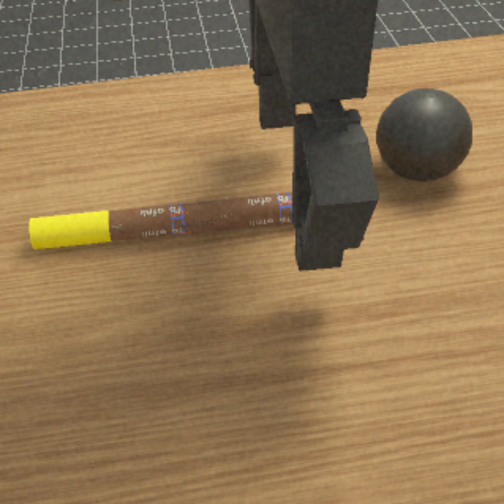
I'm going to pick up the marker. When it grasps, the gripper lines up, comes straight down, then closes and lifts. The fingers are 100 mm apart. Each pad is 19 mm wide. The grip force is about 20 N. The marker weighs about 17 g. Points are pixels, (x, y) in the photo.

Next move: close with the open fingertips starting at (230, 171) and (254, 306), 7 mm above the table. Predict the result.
It's held firmly, and lifts cleanly.
